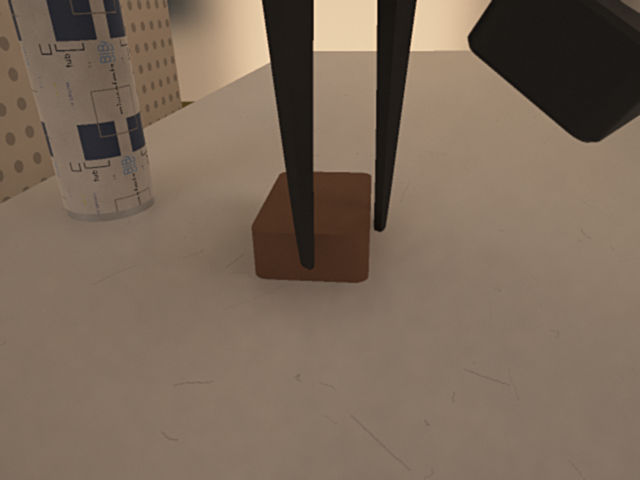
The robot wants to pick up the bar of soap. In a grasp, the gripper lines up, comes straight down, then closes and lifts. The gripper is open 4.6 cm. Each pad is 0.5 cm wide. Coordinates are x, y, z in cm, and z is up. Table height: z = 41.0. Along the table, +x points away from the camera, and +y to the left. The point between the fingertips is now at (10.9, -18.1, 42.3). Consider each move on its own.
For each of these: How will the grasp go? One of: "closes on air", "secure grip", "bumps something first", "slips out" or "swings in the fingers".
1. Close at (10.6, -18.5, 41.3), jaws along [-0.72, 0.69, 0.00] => slips out
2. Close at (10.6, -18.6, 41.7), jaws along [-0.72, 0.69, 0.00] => slips out
